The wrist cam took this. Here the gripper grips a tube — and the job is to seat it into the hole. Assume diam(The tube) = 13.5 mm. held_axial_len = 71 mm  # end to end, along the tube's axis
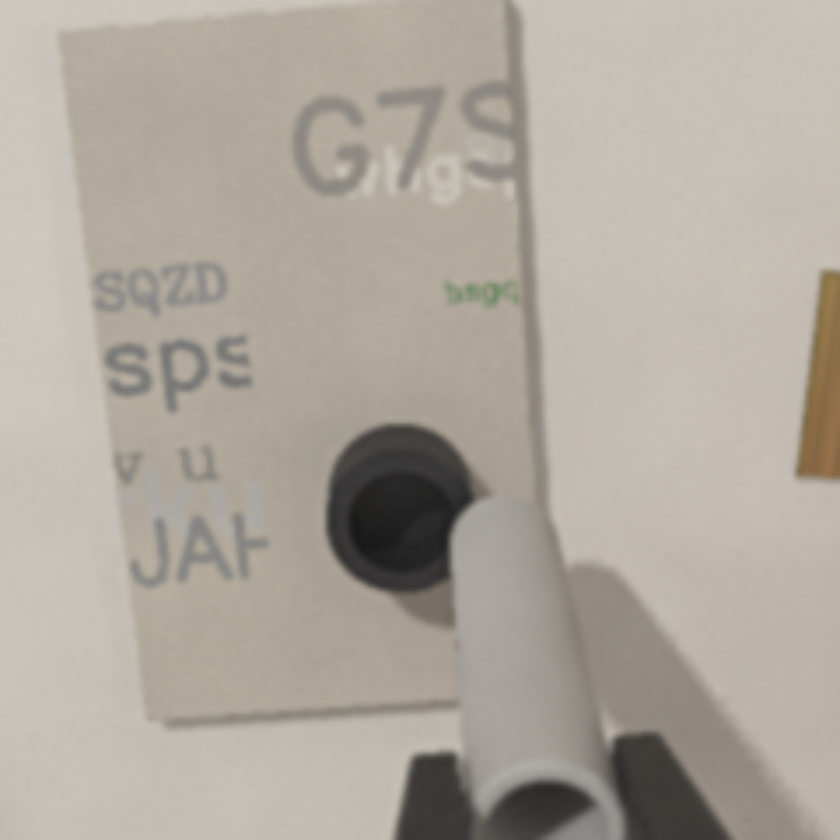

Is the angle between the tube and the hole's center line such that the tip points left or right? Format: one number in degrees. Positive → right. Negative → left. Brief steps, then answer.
Tip at (505, 545)
50 mm back along its center line: (530, 724)
If it were straight, that would be at (542, 722)
The difference has a component of 12.2 px left
At about 10.41 px/mm, that's 12.2 / 10.41 = 1.2 mm
Its rear end leans asin(1.2 / 50) = 1° that way, so its tip points right
Final answer: 1
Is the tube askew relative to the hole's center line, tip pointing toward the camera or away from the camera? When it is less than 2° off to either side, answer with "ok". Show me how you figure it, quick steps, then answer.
If it were straight, the tube would be seen about 20° from end-on
It's seen about 20° from end-on
Its rear end leans 20 - 20 = 0°
Final answer: ok
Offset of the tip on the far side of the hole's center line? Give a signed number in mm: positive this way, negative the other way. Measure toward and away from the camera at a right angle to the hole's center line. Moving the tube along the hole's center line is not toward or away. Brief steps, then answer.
Tip at (505, 545), hole at (401, 522)
Gap along the axis ≈ 4.7 mm
Pushed straight in, it lands at (502, 533)
Its miss has a component of 22.8 px away from the camera
Scale that way ≈ 7.38 px/mm
Offset = 22.8 / 7.38 = 3.1 mm
Final answer: 3.1
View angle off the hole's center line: 19°
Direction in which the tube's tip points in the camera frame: [0.06, -0.28, 0.96]
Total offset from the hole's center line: 13.0 mm
